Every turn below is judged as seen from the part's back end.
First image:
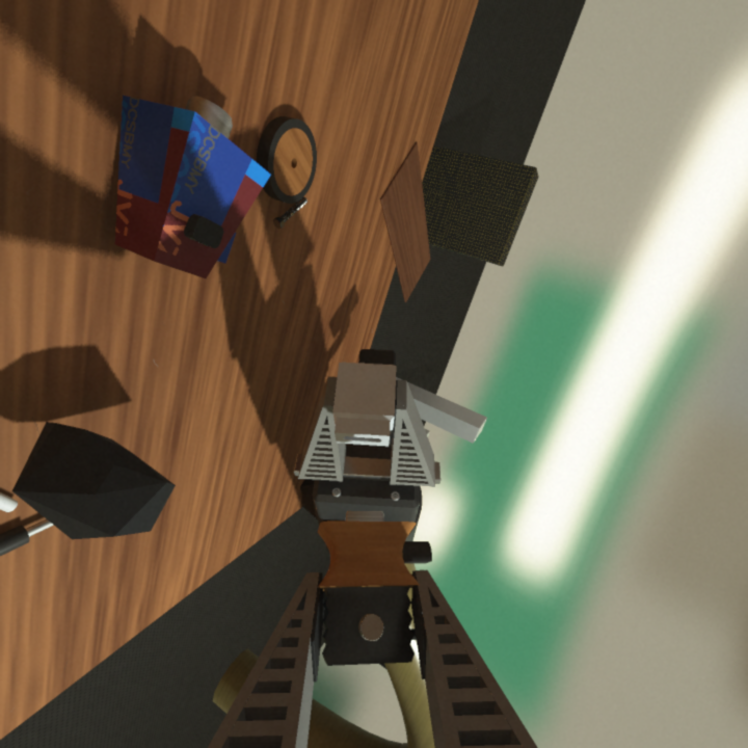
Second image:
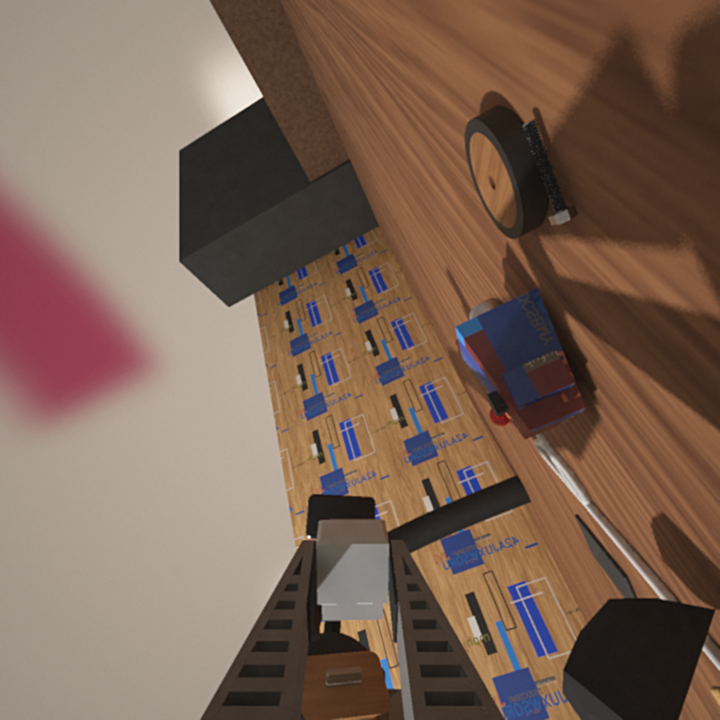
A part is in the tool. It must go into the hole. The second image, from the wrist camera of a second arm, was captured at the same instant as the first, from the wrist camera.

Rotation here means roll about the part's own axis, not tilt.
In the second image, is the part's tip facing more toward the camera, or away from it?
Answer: Toward

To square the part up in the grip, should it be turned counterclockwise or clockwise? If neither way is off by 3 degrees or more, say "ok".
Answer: Counterclockwise
